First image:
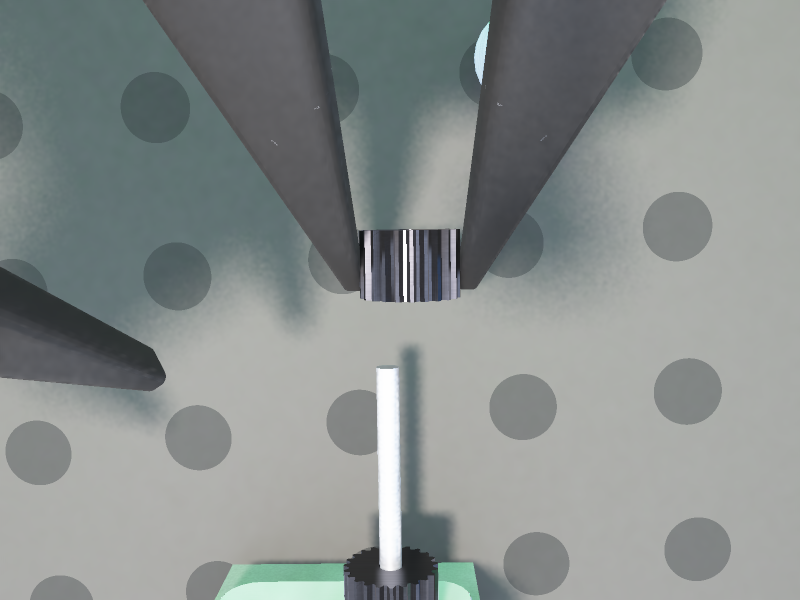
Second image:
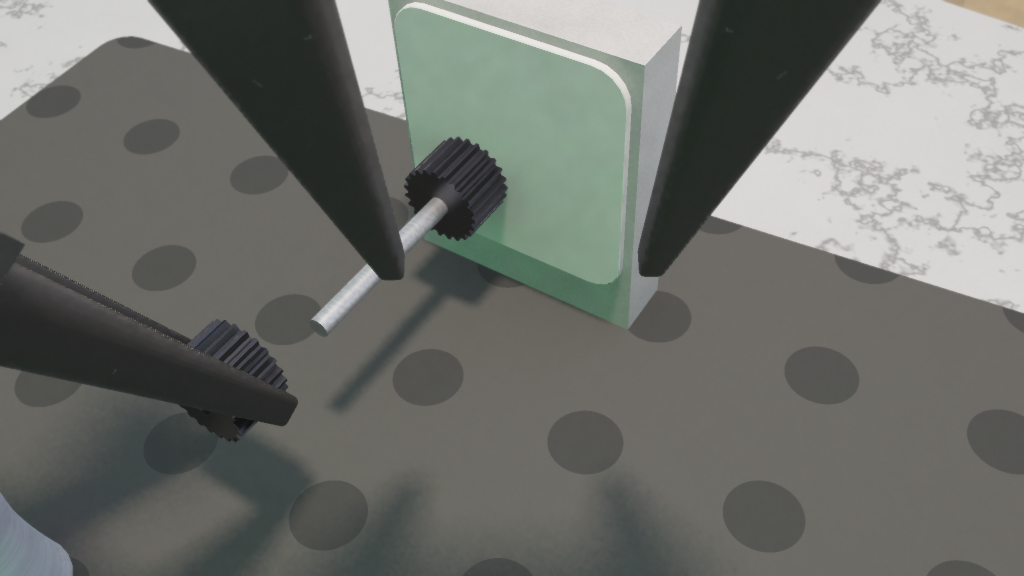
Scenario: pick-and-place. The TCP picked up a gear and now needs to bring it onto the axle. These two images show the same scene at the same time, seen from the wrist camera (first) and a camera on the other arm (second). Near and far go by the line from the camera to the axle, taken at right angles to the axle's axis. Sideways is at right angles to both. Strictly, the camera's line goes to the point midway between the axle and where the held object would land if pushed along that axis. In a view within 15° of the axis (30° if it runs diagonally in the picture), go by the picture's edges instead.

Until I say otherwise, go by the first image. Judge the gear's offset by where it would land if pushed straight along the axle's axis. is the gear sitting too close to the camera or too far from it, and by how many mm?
too close to the camera, 4 mm
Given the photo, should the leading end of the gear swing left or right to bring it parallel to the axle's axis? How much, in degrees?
0 degrees
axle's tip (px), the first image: (387, 366)
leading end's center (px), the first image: (410, 297)
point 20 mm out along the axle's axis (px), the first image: (386, 286)
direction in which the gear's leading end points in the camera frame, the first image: [0.01, 0.99, 0.10]
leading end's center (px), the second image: (248, 357)
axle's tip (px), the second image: (318, 328)
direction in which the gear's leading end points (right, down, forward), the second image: [0.55, -0.64, 0.54]
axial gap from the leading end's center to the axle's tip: 18 mm
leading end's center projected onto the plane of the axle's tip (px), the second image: (297, 309)
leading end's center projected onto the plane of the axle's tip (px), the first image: (411, 369)
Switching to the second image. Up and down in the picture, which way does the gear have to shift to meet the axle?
Down
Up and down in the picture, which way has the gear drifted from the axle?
Up
